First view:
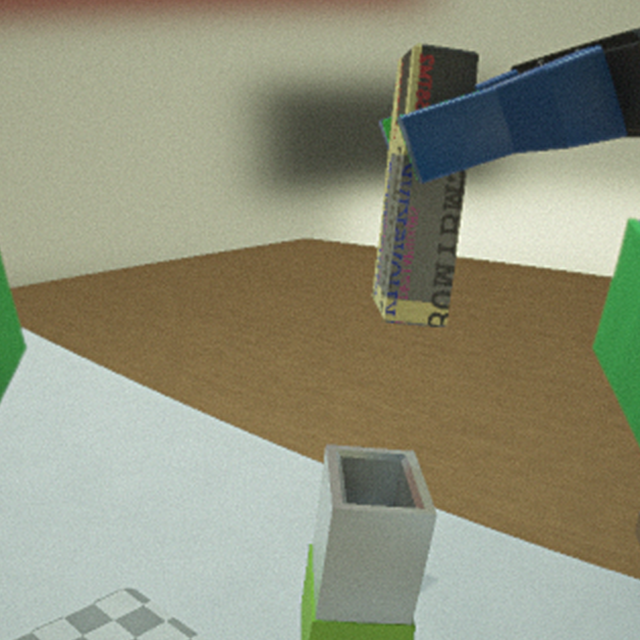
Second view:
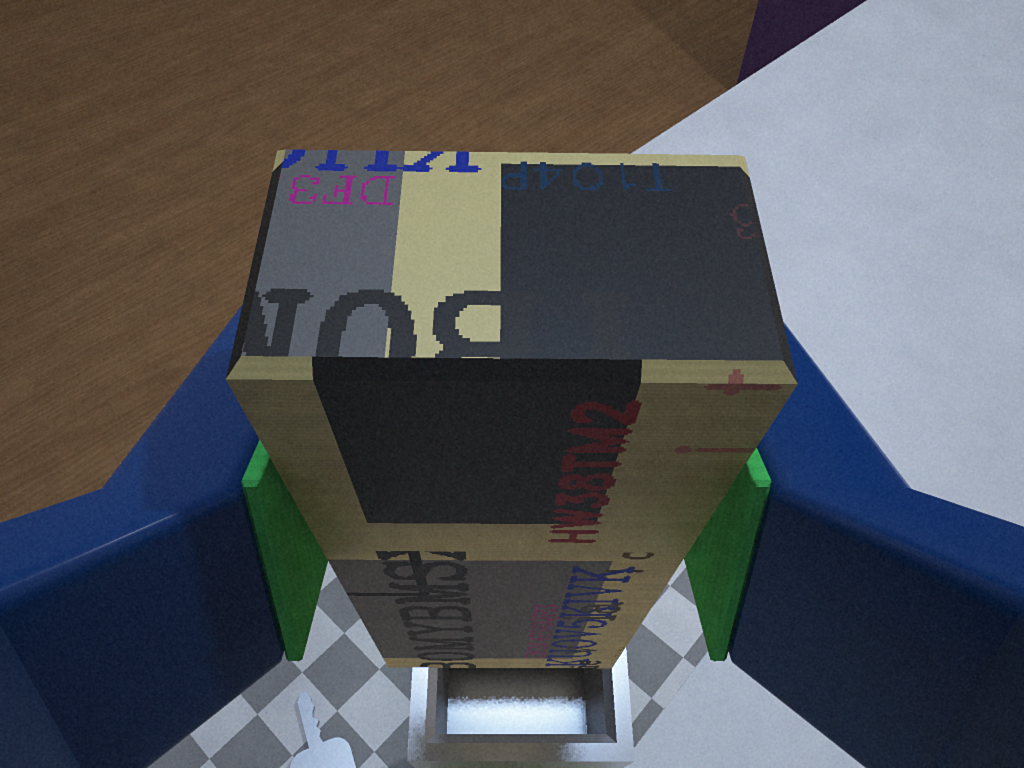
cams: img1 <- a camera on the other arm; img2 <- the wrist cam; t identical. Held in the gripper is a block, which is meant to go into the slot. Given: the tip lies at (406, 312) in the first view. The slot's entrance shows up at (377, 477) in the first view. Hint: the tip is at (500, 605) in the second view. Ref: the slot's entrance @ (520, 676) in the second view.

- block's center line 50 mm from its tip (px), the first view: (425, 156)
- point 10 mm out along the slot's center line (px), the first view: (381, 452)
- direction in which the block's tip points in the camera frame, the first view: [-0.10, 0.97, 0.20]
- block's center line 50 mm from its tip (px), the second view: (505, 466)
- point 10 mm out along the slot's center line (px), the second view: (521, 667)
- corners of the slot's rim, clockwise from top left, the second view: (439, 623), (600, 623), (607, 732), (434, 732)
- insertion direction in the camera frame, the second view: [-0.01, 0.51, 0.86]
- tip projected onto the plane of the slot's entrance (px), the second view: (500, 677)
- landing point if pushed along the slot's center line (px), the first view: (379, 483)

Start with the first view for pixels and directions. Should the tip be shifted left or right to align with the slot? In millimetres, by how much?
left, 1.1 mm

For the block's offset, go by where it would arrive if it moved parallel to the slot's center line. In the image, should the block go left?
Yes

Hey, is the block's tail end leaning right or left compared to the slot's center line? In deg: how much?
left, 0.8 degrees

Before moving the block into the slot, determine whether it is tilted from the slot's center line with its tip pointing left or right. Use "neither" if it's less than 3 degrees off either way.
neither

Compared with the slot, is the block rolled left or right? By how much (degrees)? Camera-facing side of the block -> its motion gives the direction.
0.0 degrees

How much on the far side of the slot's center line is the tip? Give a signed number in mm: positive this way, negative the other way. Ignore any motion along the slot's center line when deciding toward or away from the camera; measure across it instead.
-4.3

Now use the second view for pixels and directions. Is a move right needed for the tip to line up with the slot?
yes

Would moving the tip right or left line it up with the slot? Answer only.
right
